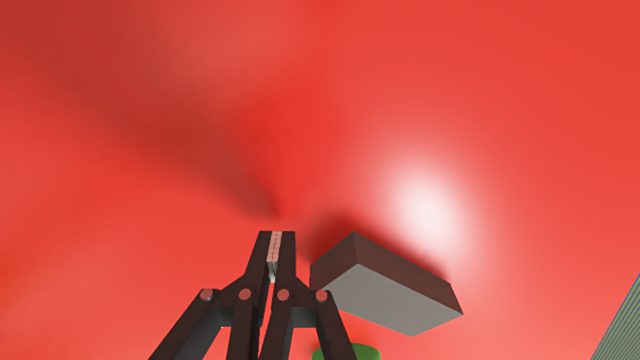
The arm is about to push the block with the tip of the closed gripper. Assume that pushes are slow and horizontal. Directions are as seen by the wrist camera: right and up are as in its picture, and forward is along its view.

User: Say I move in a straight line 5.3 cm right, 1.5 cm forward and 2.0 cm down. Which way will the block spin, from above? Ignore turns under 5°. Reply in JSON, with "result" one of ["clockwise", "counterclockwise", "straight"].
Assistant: {"result": "clockwise"}

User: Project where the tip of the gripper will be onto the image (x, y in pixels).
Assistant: [372, 269]

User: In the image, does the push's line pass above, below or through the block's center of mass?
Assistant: Above it
